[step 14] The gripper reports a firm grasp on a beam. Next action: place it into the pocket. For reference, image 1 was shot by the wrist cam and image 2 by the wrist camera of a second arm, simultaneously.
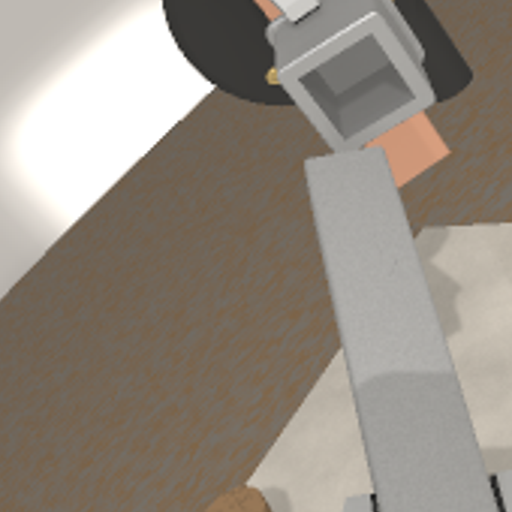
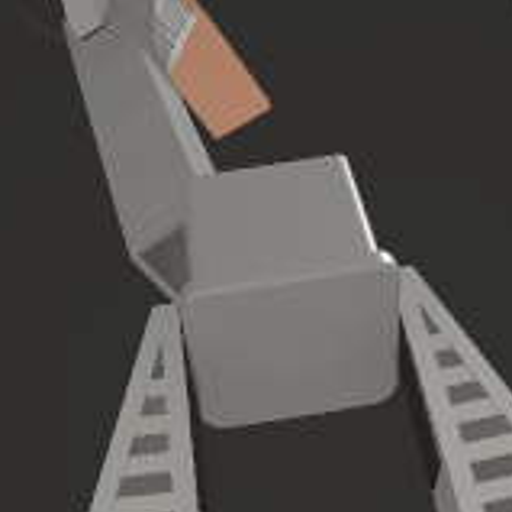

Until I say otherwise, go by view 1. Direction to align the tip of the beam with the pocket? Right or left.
Right

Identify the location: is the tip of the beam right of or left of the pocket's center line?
Left

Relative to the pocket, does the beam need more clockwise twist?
No.

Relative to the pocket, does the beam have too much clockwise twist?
Yes.

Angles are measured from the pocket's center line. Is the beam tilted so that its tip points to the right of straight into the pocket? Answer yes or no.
no

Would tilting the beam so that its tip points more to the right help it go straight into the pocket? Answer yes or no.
yes

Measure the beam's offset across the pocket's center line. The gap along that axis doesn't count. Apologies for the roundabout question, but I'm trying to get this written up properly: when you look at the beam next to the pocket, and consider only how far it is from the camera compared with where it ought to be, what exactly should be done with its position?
Move it closer to the camera

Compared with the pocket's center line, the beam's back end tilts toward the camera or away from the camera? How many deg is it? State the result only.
10 degrees away

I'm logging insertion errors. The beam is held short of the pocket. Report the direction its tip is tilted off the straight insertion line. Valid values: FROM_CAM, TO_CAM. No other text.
TO_CAM

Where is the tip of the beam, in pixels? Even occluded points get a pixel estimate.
(347, 182)

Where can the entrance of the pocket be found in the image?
(357, 88)

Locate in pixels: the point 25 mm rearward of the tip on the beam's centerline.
(373, 278)

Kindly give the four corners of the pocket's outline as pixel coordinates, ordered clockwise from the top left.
(297, 79), (371, 32), (416, 97), (344, 140)

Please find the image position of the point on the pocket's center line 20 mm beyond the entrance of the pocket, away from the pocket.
(370, 139)

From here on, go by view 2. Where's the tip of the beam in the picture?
(193, 256)

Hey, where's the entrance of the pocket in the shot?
(270, 228)

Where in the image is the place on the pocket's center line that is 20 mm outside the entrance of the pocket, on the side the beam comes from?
(252, 147)

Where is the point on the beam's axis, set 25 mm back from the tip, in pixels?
(159, 168)

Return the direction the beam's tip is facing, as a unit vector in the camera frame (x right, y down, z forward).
[0.22, 0.46, -0.86]

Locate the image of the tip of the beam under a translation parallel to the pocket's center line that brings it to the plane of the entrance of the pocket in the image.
(197, 294)

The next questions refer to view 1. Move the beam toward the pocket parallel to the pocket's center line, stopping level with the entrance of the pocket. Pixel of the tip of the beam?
(343, 159)
